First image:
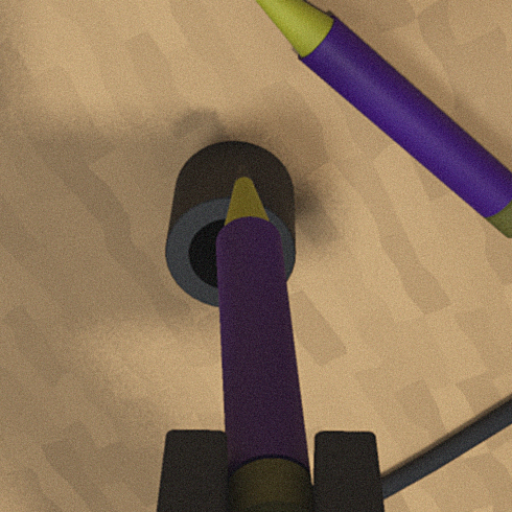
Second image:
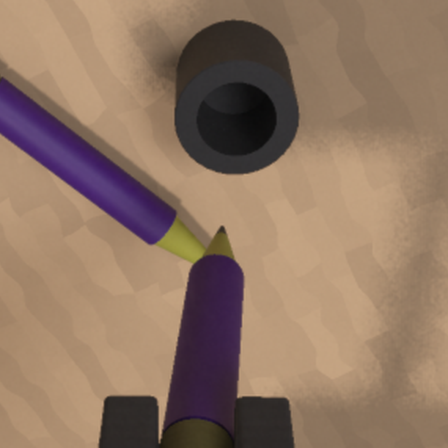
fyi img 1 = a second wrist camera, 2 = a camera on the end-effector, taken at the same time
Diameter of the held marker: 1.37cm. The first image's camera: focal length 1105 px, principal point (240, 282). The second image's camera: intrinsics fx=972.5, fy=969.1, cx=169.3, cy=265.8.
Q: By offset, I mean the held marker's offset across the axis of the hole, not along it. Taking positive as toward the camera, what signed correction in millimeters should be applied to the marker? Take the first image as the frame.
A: -28 mm
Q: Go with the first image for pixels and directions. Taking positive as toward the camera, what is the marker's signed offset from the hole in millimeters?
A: +28 mm
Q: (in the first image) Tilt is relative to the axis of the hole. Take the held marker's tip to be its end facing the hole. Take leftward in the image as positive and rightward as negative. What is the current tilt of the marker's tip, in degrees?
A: 4°
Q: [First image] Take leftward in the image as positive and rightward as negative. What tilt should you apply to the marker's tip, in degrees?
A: -4°
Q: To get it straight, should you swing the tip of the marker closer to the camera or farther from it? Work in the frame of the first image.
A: farther
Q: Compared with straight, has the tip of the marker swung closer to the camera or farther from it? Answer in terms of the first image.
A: closer
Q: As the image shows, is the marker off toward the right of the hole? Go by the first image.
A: Yes
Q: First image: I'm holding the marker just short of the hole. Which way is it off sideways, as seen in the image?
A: Right.
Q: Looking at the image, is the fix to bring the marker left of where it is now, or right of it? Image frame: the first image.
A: The fix is to bring it left.
